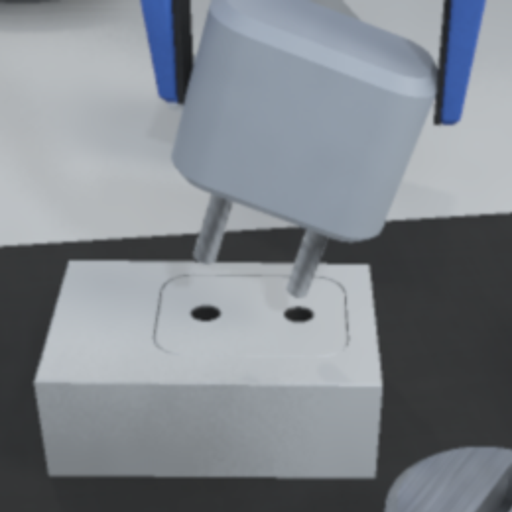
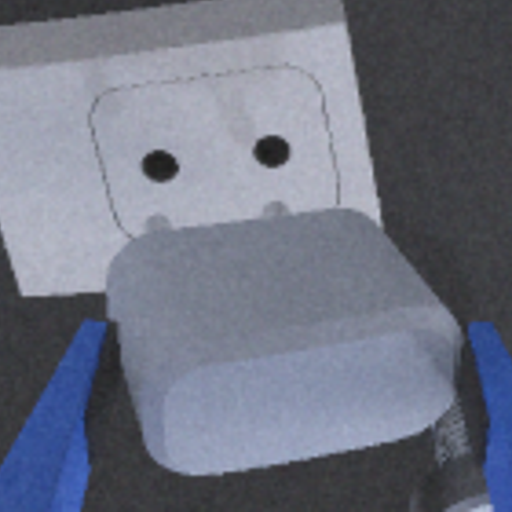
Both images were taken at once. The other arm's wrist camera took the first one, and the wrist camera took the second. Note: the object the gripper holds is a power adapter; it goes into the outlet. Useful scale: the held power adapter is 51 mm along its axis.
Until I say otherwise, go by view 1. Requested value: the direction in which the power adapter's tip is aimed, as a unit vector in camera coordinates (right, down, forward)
[-0.31, 0.71, 0.63]
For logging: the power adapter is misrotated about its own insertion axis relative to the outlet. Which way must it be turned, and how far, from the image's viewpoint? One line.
counterclockwise 10 degrees
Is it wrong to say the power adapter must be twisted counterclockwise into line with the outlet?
No
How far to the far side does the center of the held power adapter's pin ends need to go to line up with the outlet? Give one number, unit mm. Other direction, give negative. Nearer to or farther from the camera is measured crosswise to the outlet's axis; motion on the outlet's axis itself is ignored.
+4.9
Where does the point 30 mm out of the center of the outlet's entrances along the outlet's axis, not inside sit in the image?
(251, 177)
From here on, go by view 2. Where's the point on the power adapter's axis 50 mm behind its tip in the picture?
(311, 401)
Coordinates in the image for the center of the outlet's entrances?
(215, 159)
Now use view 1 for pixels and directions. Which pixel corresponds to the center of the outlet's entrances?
(252, 313)
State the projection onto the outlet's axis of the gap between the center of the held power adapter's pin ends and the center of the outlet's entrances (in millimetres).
11.6 mm
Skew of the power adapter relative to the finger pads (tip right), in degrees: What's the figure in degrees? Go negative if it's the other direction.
-17
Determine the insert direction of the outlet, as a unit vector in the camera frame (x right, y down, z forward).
[-0.03, 0.77, 0.64]
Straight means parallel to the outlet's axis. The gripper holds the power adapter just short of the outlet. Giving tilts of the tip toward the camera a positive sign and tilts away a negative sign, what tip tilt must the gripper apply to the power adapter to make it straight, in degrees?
+2°
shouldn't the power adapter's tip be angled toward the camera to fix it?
yes
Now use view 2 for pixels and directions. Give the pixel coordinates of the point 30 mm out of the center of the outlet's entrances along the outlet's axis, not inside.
(203, 251)
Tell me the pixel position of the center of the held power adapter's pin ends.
(215, 218)
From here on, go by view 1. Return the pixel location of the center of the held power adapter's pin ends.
(250, 276)
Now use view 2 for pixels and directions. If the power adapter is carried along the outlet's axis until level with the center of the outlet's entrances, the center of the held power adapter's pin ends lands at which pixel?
(219, 184)
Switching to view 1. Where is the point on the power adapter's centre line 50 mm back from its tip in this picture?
(330, 32)
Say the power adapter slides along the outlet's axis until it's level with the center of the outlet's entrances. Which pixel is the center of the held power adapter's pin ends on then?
(250, 326)
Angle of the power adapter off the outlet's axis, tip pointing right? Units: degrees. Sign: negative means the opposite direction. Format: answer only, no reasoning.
-16
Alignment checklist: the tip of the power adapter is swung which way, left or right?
left
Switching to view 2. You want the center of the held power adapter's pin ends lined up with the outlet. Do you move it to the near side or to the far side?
near side
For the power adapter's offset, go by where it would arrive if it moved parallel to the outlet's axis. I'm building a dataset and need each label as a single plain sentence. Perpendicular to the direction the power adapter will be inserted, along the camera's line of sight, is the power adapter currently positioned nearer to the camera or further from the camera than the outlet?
It is positioned further from the camera.
